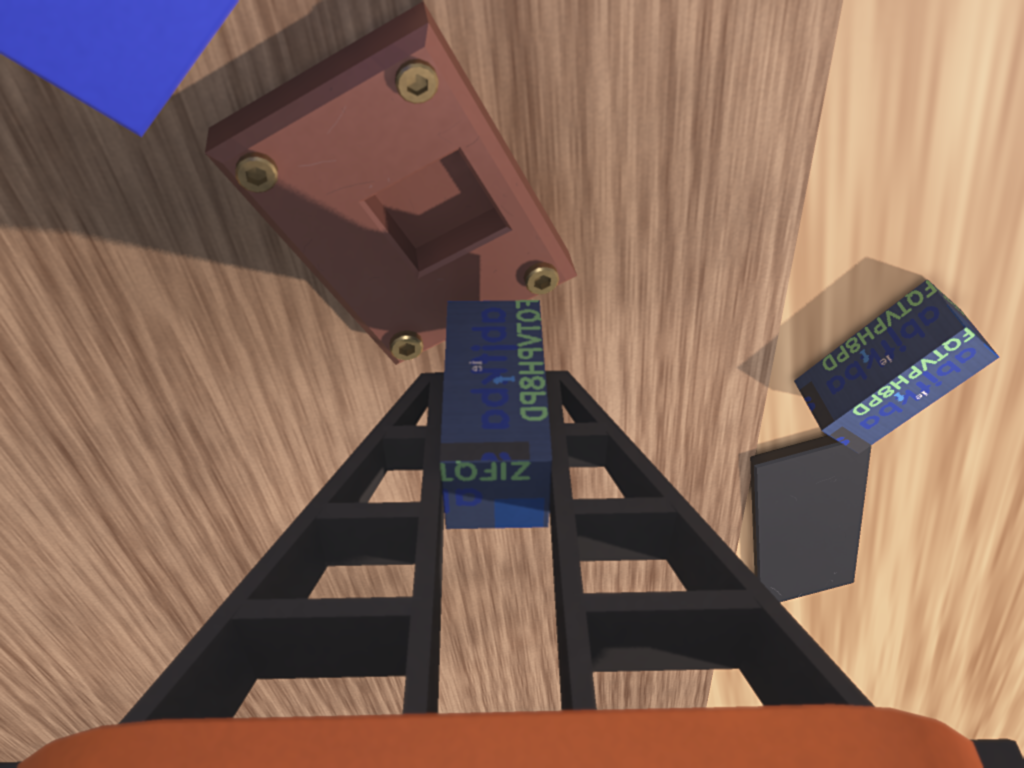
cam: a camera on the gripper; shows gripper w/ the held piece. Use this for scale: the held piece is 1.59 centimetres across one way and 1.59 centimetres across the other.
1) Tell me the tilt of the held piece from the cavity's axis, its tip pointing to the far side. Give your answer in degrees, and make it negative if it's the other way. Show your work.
If it were straight, the held piece would be seen about 43° from end-on
It's seen about 41° from end-on
Its rear end leans 43 - 41 = 2° to the near side, so its tip points to the far side
Answer: 2
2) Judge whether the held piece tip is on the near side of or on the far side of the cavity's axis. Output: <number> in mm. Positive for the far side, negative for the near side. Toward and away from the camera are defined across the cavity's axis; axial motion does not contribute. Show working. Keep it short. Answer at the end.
Tip at (494,334), cavity at (437,216)
Gap along the axis ≈ 7.8 mm
Pushed straight in, it lands at (487,306)
Its miss has a component of 98.1 px to the far side
Scale that way ≈ 4.52 px/mm
Offset = 98.1 / 4.52 = 21.7 mm
Answer: 21.7
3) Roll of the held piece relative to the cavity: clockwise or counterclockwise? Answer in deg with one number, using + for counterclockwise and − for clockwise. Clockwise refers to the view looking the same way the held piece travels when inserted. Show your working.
Across its tip, its midline runs from (449,335) to (538,334)
Matched to the cavity, that would run from (455,350) to (534,318)
So it's rolled about 27° clockwise
Answer: -27
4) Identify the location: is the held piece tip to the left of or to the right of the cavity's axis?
right
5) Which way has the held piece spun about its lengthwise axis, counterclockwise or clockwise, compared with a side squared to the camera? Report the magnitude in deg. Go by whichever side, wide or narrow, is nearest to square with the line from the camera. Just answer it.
0°
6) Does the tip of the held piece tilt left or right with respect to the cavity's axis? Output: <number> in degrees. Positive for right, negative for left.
8
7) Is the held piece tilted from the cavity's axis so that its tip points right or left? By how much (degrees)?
right, 8°
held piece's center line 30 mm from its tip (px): (496,462)
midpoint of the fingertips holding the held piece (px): (494,380)
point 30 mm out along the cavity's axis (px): (460,336)
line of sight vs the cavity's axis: 35°
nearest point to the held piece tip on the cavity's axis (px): (442,244)
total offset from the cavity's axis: 22.4 mm
